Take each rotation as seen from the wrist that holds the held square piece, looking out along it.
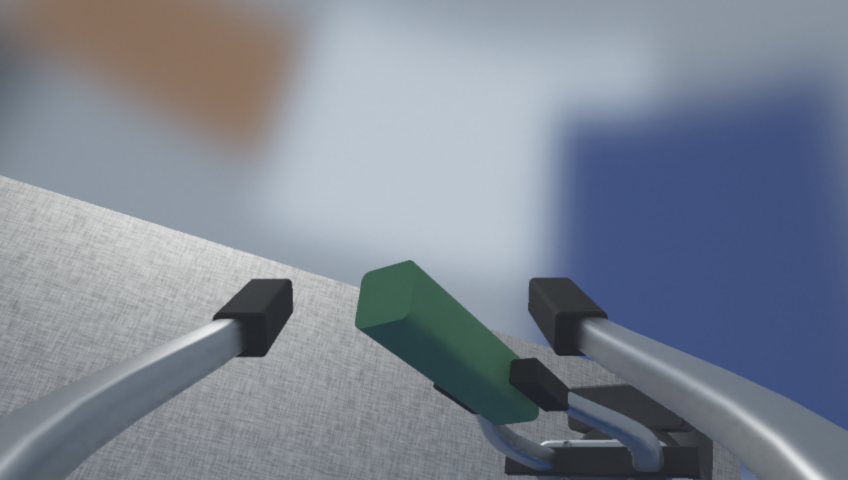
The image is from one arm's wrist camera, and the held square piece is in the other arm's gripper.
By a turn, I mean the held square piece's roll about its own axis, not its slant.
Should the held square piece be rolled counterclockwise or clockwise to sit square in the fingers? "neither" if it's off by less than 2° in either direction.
counterclockwise
